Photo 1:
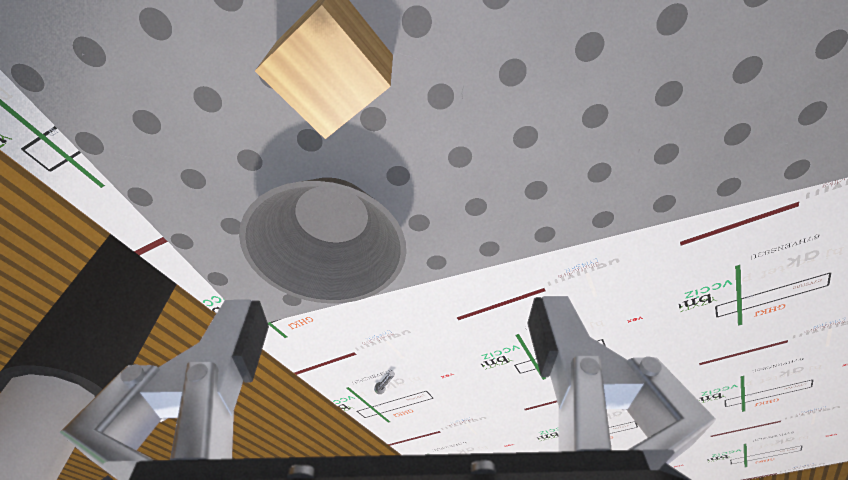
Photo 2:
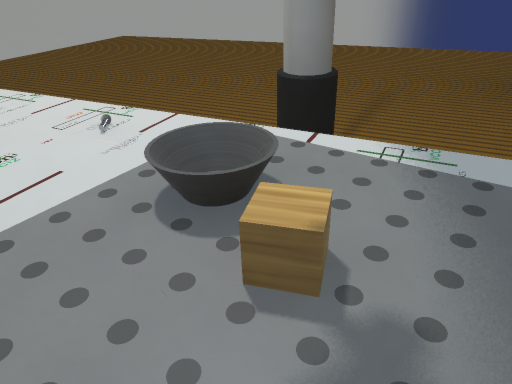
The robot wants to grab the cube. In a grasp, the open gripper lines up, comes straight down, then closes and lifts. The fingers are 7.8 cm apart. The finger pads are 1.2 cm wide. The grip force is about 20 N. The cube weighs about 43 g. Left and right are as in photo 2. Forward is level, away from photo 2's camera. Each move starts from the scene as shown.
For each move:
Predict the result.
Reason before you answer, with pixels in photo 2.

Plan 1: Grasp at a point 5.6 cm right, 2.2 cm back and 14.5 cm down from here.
Open fingertips: (253, 318) and (363, 253)
Their height above the table: 0.4 cm
Way in: clear.
The fingers overlap it by 3.7 cm from their tips.
They meet a corner or a slope.
That's too steep for friction to hold.
Answer: It slips out as the fingers close.

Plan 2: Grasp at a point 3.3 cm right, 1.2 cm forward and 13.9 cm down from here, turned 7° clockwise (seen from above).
Open fingertips: (206, 257) and (320, 216)
Their height above the table: 1.0 cm
Way in: clear.
The fingers overlap it by 3.1 cm from their tips.
They meet a corner or a slope.
That's too steep for friction to hold.
Answer: It slips out as the fingers close.

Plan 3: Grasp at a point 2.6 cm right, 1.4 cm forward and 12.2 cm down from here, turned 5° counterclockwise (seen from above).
Open fingertips: (199, 239) and (302, 188)
Their height above the table: 2.7 cm
Way in: clear.
The fingers overlap it by 1.5 cm from their tips.
They meet a corner or a slope.
That's too steep for friction to hold.
Answer: It slips out as the fingers close.

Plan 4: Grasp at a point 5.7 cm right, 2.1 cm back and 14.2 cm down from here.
Open fingertips: (255, 312) and (365, 248)
Their height above the table: 0.7 cm
Way in: clear.
The fingers overlap it by 3.5 cm from their tips.
They meet a corner or a slope.
That's too steep for friction to hold.
Answer: It slips out as the fingers close.

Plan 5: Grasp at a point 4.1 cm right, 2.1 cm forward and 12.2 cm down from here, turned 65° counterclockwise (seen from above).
Open fingertips: (266, 174) and (300, 243)
Their height above the table: 2.7 cm
Way in: a finger hits the cube at (313, 221).
Answer: A finger hits the cube on the way in.

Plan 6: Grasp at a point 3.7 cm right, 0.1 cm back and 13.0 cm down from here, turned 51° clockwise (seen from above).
Open fingertips: (210, 227) and (347, 246)
Their height above the table: 1.9 cm
Way in: clear.
The fingers overlap it by 2.2 cm from their tips.
Width at the pads: 4.0 cm
Once gripped, the pads press on it head-on.
Weight: about 43 g
Center of mass: (288, 236), 0.0 cm horizontally from the middle of where it's gripped
The pads can hold that.
Answer: It's held firmly, and lifts cleanly.
